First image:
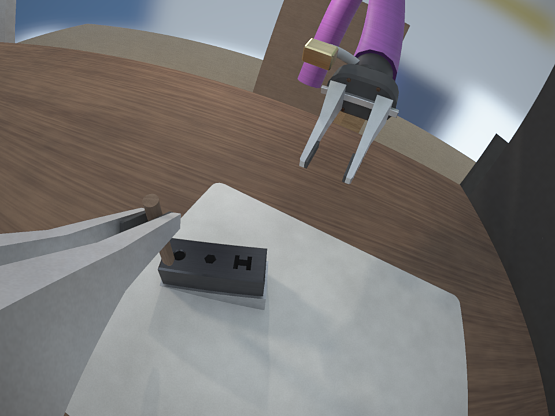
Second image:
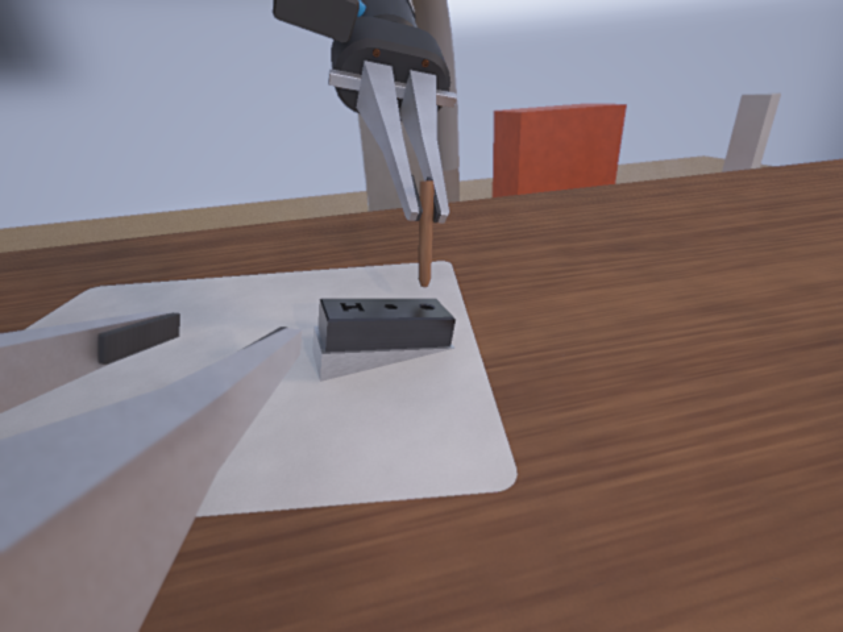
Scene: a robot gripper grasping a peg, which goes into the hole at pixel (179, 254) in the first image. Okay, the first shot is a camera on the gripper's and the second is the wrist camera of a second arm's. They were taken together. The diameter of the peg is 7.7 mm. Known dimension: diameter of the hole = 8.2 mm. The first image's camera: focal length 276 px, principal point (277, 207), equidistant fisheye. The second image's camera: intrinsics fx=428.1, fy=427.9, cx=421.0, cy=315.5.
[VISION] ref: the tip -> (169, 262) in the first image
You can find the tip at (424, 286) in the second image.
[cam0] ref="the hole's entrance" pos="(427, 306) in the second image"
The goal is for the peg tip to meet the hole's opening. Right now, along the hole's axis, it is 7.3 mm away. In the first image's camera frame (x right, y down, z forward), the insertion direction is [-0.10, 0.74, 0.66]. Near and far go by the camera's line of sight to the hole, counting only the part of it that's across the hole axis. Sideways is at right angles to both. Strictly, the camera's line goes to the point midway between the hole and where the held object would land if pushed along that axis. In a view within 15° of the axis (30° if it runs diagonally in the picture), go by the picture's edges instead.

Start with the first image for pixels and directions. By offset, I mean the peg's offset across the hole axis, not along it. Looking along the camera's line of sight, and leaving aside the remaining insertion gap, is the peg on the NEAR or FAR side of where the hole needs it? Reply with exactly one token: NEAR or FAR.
NEAR
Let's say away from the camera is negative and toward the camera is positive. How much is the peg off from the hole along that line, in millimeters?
+10.0 mm
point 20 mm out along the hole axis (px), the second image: (432, 272)
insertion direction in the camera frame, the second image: [-0.14, 0.91, 0.39]
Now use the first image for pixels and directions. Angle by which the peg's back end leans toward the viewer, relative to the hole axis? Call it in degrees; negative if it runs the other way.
10
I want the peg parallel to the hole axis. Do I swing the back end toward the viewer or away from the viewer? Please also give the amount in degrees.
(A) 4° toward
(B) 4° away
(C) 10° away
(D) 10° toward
C
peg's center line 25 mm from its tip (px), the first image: (162, 240)
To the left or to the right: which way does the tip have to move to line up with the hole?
right
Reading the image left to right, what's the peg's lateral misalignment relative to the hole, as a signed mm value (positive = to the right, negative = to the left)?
-7.4 mm
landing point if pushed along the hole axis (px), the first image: (171, 269)
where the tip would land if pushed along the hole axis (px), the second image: (422, 298)
